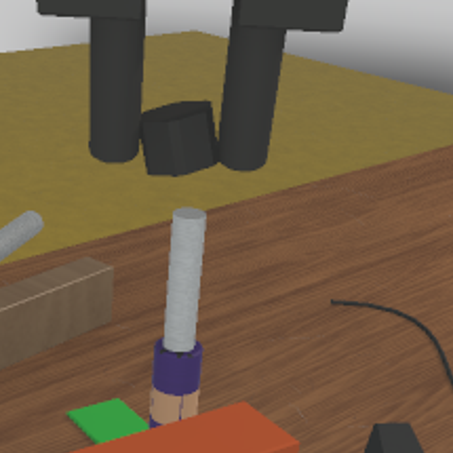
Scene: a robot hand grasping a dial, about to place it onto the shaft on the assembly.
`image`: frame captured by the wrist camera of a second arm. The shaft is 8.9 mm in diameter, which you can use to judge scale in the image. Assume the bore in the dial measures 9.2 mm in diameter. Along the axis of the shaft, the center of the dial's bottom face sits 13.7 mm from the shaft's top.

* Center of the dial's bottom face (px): (183, 164)
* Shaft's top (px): (189, 213)
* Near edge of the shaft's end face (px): (189, 219)
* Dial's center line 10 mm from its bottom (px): (177, 125)
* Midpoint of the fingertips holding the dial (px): (177, 151)
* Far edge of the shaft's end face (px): (190, 207)
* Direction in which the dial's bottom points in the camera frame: [0.18, 0.86, 0.48]
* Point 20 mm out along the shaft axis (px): (195, 138)
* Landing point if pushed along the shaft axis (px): (179, 215)
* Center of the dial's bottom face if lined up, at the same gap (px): (193, 162)
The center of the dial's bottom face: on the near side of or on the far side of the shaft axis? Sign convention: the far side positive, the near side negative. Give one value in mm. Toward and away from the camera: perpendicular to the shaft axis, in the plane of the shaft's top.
-2
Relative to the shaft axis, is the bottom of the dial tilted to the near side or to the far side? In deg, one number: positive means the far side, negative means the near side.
-1
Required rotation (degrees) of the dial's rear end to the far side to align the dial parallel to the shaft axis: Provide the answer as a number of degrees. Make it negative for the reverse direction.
-1
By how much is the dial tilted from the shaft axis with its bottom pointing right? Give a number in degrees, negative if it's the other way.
14
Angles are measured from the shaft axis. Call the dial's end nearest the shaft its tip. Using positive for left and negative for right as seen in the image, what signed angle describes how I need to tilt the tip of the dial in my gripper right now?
14°
